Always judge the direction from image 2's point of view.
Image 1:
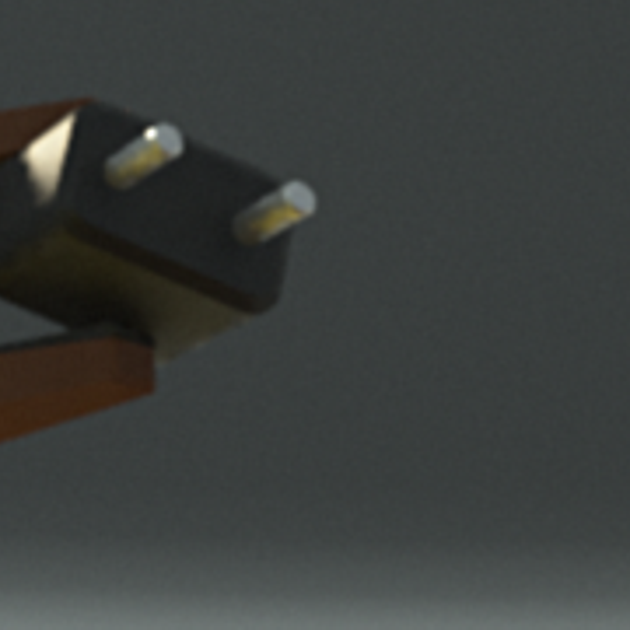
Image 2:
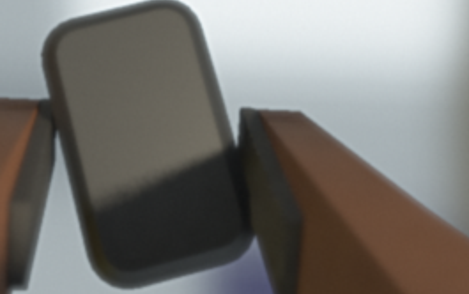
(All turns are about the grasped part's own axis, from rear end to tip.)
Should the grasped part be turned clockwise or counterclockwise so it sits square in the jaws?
Clockwise
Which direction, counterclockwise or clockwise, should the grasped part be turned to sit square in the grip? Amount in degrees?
Clockwise, 17°
